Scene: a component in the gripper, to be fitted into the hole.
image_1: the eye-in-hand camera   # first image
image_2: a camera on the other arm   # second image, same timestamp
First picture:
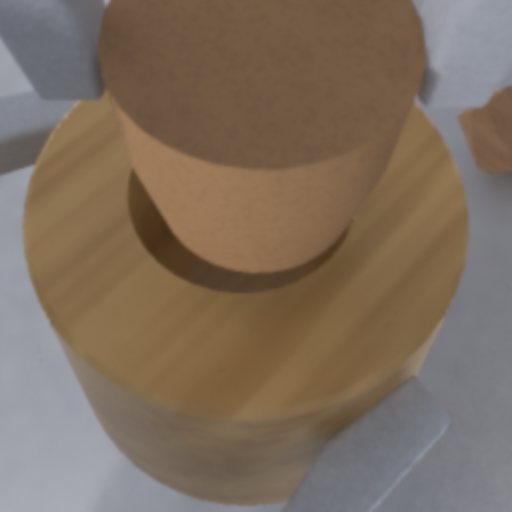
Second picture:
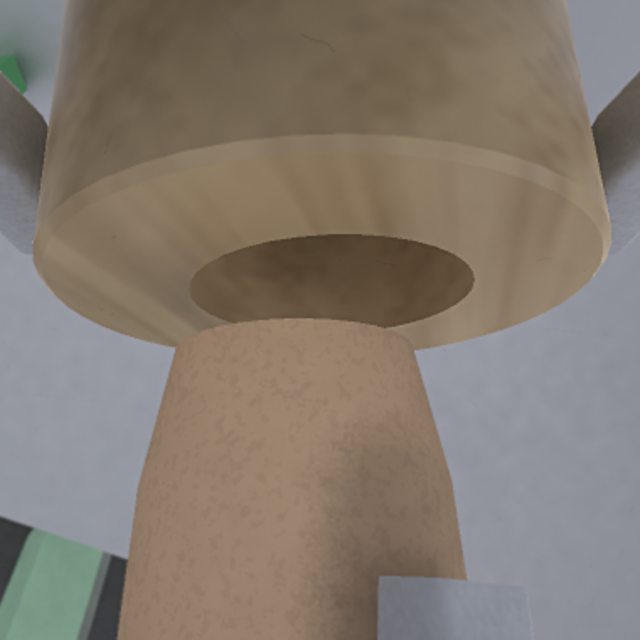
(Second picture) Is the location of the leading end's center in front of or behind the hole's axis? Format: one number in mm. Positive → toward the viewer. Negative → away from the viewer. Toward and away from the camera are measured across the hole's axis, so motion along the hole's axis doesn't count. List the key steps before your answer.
The second picture: leading end at (294, 353), hole at (331, 293)
The first picture: leading end at (257, 182), hole at (242, 187)
Let g be the gap along the axis, d the offset away from the second picture's camera, and s the offset to the right in the second picture
s ≈ -4.4 mm
In the second picture it looks 6.6 mm out along the axis: 0.94 g + 0.34 d + 0.01 s = 6.6
In the first picture it looks 2.0 mm across the axis (right is positive): 0.83 d - 0.56 s = 2.0
Solving: g = 7.3 mm, d = -0.6 mm
Answer: 0.6
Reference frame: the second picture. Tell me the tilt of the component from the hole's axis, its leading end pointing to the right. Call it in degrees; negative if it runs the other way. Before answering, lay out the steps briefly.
Leading end at (294, 353)
20 mm back along its center line: (296, 541)
If it were straight, that would be at (298, 541)
The difference has a component of 1.4 px to the left
At about 9.69 px/mm, that's 1.4 / 9.69 = 0.1 mm
Its tail end leans asin(0.1 / 20) = 0° that way
Answer: 0
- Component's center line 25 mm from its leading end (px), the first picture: (261, 58)
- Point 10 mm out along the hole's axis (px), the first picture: (242, 146)
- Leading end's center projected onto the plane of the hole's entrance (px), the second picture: (293, 293)
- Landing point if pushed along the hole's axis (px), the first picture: (256, 210)
